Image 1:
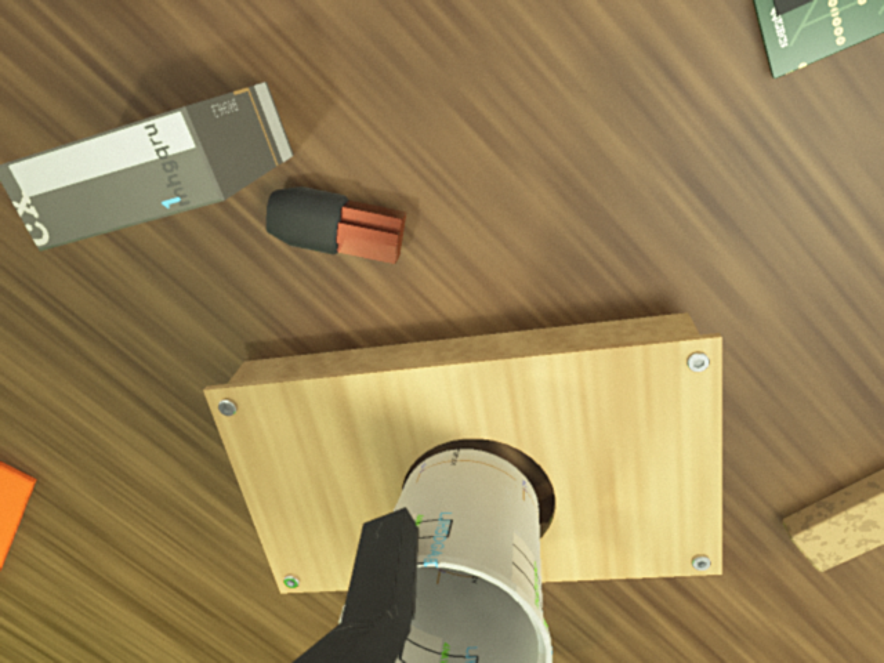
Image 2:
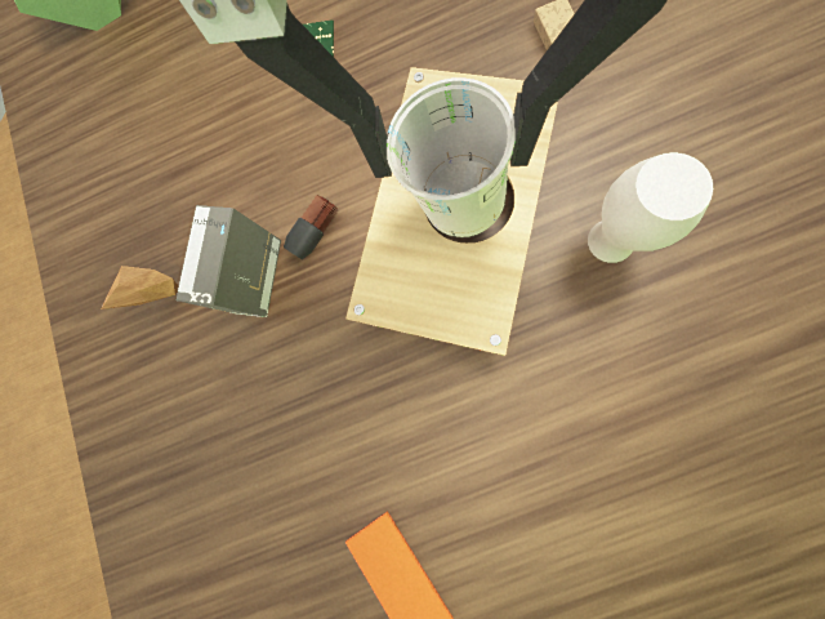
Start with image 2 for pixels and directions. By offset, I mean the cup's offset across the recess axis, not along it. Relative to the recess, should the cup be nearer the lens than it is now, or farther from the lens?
Farther
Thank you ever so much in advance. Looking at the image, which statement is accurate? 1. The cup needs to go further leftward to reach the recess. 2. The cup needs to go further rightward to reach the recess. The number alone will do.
2
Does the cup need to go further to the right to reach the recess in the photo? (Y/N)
Y
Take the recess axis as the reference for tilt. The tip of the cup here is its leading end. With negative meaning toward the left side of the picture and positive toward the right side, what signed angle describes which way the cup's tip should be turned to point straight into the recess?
-6°
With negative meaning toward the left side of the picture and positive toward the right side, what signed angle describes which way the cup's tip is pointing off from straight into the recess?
+6°
